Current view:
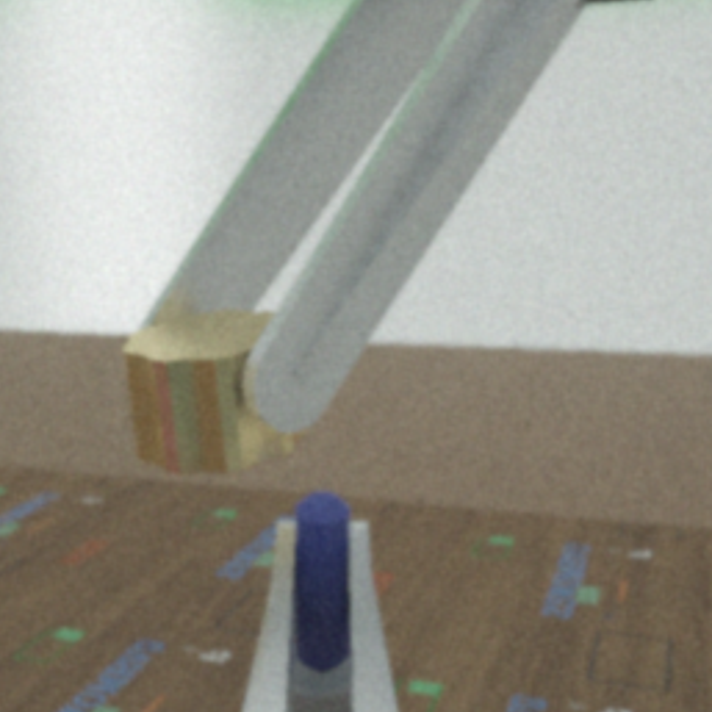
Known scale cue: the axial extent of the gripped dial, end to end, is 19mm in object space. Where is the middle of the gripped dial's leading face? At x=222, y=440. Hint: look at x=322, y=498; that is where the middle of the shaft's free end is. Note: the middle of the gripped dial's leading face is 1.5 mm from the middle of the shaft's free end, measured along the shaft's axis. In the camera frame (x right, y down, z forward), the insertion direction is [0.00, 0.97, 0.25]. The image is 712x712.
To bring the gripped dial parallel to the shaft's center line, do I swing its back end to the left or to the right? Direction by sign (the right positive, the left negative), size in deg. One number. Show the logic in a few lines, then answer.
Leading end at x=222, y=440
10 mm back along its center line: x=216, y=385
If it were straight, that would be at x=221, y=385
The difference has a component of 5.0 px to the left
At about 5.89 px/mm, that's 5.0 / 5.89 = 0.8 mm
Its back end leans asin(0.8 / 10) = 5° that way, so its leading end points to the right
Final answer: 5

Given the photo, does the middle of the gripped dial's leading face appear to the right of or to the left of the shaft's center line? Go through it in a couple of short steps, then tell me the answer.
Leading end at x=222, y=440, shaft at x=322, y=498
Gap along the axis ≈ 1.5 mm
Pushed straight on, it lands at x=222, y=448
Its miss has a component of 98.7 px to the left
Scale that way ≈ 6.09 px/mm
Offset = 98.7 / 6.09 = 16.2 mm
Final answer: Left

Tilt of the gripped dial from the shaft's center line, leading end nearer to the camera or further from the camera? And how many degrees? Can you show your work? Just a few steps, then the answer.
Leading end at x=222, y=440
10 mm back along its center line: x=216, y=385
If it were straight, that would be at x=221, y=385
The difference has a component of 0.9 px further from the camera
At about 2.17 px/mm, that's 0.9 / 2.17 = 0.4 mm
Its back end leans asin(0.4 / 10) = 2° that way, so its leading end points nearer to the camera
Final answer: Nearer, 2°

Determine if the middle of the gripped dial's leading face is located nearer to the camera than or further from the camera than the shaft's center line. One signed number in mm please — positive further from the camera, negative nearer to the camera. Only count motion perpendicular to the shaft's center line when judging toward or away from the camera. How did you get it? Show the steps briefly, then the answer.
Leading end at x=222, y=440, shaft at x=322, y=498
Gap along the axis ≈ 1.5 mm
Pushed straight on, it lands at x=222, y=448
Its miss has a component of 52.6 px further from the camera
Scale that way ≈ 2.72 px/mm
Offset = 52.6 / 2.72 = 19.3 mm
Final answer: 19.3
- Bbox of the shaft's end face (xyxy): [307, 491, 337, 505]
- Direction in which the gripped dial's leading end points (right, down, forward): [0.09, 0.97, 0.21]
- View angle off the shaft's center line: 63°
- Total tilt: 5°
